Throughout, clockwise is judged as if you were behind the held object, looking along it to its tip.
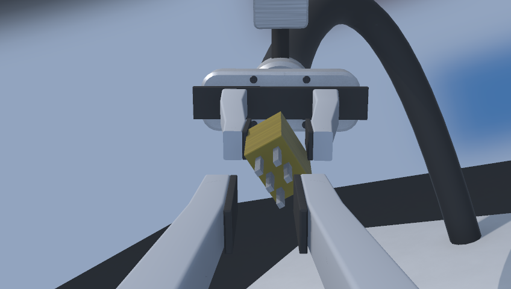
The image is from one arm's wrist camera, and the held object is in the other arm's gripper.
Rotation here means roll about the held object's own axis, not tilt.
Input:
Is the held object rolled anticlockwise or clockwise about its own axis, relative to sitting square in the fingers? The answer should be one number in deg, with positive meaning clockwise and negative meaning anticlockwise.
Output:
+31
